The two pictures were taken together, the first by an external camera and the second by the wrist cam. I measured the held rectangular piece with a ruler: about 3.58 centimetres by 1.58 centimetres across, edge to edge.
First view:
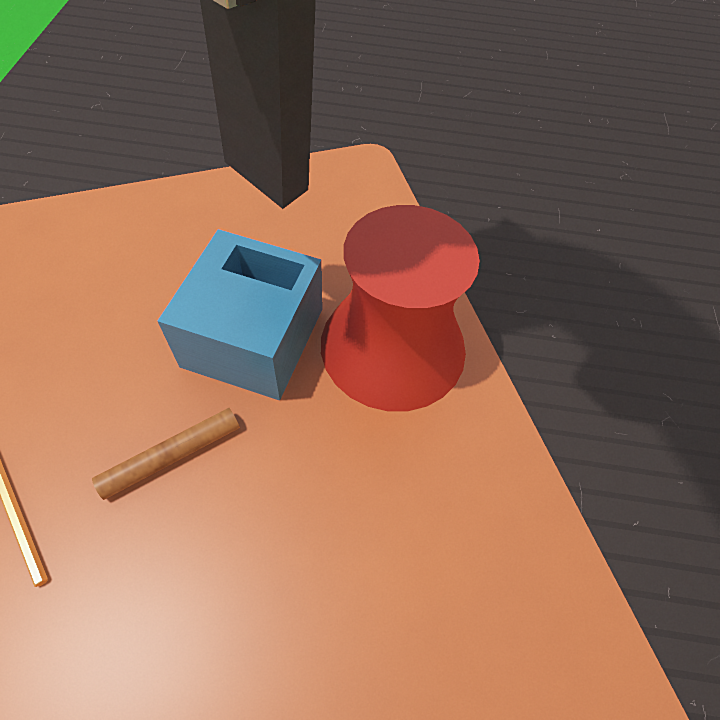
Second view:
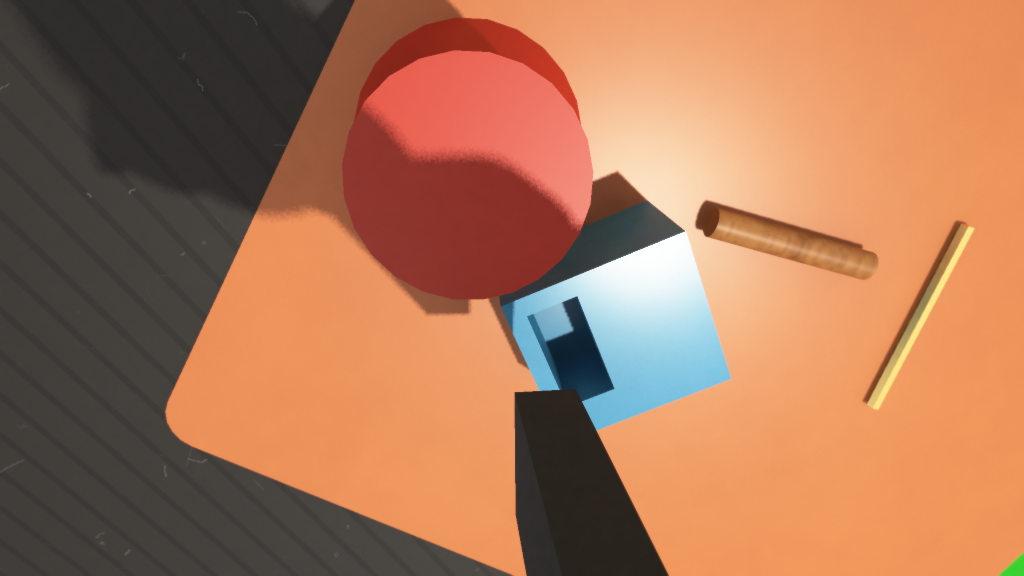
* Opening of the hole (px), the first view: (263, 267)
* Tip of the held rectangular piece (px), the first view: (266, 176)
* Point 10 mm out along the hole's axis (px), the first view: (261, 253)
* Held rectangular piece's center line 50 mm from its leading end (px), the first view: (260, 73)
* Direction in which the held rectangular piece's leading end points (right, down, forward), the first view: [-0.11, 0.41, 0.90]
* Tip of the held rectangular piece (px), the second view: (544, 453)
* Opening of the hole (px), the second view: (572, 353)
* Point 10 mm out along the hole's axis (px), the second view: (577, 368)
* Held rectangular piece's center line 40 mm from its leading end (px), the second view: (576, 558)
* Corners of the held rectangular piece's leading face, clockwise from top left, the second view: (514, 392), (575, 388), (573, 510), (515, 514)
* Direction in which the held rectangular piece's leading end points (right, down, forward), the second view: [-0.11, -0.25, 0.96]
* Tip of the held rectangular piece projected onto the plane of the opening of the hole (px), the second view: (529, 371)
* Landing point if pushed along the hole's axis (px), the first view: (275, 245)

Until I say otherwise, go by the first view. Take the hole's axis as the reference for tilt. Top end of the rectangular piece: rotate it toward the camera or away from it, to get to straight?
Away

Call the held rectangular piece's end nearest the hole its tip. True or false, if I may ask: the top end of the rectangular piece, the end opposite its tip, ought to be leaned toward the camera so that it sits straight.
False

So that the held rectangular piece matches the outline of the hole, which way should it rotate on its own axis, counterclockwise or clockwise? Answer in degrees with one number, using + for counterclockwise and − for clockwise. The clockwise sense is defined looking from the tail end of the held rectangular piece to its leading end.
22

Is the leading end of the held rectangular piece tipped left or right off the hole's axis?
Left

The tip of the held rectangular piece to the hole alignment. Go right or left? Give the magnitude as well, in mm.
Left, 7.3 mm

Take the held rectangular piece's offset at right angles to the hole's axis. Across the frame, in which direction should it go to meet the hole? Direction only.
left

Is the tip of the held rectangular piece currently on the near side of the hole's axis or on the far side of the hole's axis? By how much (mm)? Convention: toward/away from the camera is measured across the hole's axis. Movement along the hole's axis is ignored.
Far side, 13.5 mm

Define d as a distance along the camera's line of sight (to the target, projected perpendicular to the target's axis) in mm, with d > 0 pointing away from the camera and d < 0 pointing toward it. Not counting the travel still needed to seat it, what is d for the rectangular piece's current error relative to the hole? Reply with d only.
13.5

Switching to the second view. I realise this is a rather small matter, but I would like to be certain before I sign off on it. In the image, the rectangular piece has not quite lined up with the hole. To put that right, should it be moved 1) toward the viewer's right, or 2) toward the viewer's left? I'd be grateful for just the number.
1

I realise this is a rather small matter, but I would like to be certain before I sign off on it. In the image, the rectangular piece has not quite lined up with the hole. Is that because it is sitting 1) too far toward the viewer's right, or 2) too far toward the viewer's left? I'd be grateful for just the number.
2
